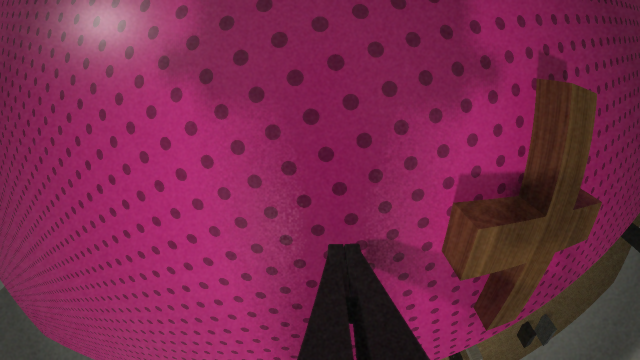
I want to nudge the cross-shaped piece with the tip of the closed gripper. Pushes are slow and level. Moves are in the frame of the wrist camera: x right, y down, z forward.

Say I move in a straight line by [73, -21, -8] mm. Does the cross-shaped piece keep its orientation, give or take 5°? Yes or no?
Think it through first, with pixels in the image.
The push goes from [342, 257] to [504, 203].
In the image, it goes mostly right.
The center of mass is at [538, 225]. Projected to the push's height, it's at [541, 228].
The push's line passes above the center of mass.
Pushing right, above the center of mass, turns it clockwise.
Answer: No

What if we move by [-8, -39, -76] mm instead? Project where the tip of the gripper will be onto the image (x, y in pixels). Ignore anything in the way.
[333, 80]

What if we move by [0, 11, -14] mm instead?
[345, 298]
